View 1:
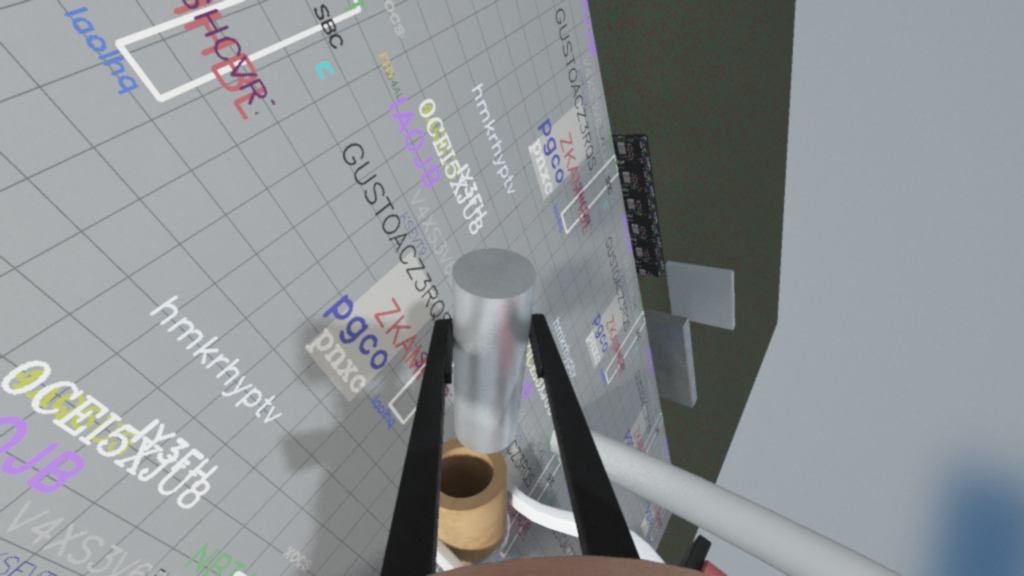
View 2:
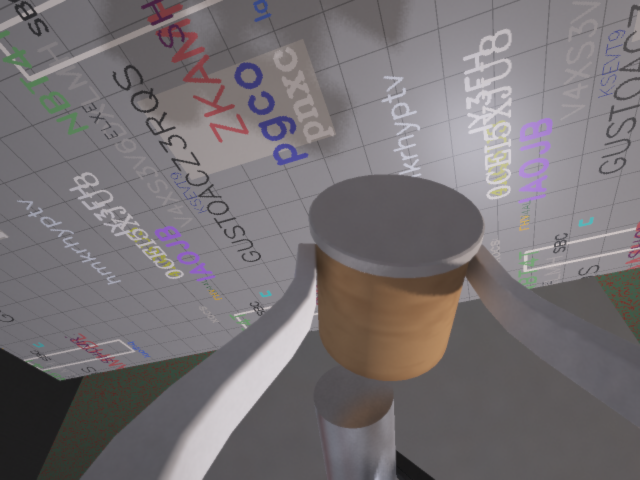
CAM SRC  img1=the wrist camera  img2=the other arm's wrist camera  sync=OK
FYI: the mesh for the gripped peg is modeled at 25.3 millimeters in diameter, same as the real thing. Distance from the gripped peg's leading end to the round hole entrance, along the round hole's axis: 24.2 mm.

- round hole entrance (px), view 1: (463, 471)
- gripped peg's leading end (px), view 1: (486, 425)
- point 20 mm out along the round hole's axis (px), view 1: (461, 437)
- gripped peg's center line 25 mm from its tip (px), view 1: (488, 385)
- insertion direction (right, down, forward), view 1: [-0.01, 0.87, 0.49]
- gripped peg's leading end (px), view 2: (353, 392)
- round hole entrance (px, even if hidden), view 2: (381, 325)
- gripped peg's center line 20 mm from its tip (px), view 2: (357, 433)
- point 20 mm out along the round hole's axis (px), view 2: (377, 367)
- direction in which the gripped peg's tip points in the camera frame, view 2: [-0.11, -0.88, -0.45]
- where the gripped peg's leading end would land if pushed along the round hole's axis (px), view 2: (355, 342)
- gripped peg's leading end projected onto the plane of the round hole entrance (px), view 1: (486, 466)

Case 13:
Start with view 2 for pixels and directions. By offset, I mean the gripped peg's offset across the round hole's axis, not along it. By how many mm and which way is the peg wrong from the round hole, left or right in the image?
7 mm left

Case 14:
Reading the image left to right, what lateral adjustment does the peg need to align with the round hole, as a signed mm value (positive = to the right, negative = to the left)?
+7 mm

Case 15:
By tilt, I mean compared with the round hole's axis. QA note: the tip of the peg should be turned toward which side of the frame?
Right

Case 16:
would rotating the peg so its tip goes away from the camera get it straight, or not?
no

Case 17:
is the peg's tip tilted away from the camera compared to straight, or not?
yes

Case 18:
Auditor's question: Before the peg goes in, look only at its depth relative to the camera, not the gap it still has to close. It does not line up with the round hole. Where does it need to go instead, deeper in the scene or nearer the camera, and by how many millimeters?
Deeper in the scene, 7 mm

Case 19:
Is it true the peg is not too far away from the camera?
Yes

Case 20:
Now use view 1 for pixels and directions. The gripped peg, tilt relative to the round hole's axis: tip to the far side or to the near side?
far side

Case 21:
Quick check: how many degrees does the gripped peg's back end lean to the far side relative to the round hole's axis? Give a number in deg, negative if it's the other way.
-9
